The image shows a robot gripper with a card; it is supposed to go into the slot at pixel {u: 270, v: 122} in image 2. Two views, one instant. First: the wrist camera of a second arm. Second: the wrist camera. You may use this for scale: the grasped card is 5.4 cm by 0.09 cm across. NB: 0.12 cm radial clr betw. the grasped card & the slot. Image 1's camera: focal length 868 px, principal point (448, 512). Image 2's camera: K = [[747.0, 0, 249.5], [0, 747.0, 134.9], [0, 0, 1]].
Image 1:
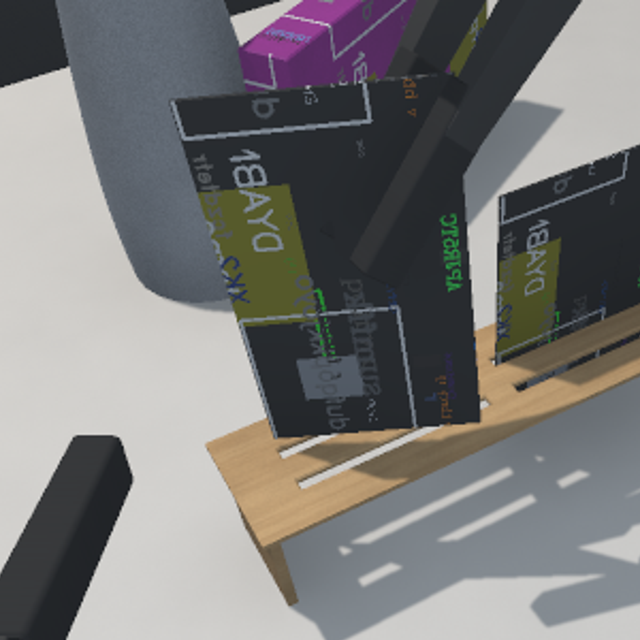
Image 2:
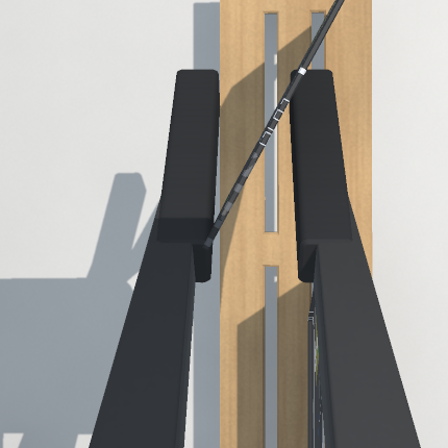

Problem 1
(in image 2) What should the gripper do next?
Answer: Tilt the card's tail end 6° to the left, pivoting on its tip. Twist it 29° anticlockwise, as seen from its tail end. Move the card 2.5 mm to the left and 4.1 mm toward the bottom of the picture. Then push it straight in.

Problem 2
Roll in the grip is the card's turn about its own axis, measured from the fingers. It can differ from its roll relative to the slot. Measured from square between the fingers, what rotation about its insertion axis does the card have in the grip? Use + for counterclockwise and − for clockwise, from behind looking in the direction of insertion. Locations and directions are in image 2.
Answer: -29°

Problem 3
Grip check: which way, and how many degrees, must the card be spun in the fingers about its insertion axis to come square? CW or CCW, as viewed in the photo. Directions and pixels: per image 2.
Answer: CCW 29°
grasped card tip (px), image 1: (377, 430)
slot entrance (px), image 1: (397, 440)
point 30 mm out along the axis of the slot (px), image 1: (387, 354)
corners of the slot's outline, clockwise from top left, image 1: (296, 479), (485, 395), (491, 403), (301, 488)
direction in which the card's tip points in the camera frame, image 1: [0.08, 0.68, 0.73]
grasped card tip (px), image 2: (279, 105)
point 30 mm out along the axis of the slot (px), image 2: (258, 119)
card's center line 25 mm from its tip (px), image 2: (283, 100)
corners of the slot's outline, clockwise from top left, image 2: (264, 13), (276, 12), (277, 232), (264, 232)
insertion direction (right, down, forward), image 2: [0.12, 0.01, 0.99]
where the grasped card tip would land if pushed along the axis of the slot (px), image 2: (280, 106)
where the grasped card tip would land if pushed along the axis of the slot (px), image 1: (378, 440)

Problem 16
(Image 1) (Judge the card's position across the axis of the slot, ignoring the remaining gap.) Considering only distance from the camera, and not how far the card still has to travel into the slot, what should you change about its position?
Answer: Move it closer to the camera

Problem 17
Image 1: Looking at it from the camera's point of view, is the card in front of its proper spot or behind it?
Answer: behind
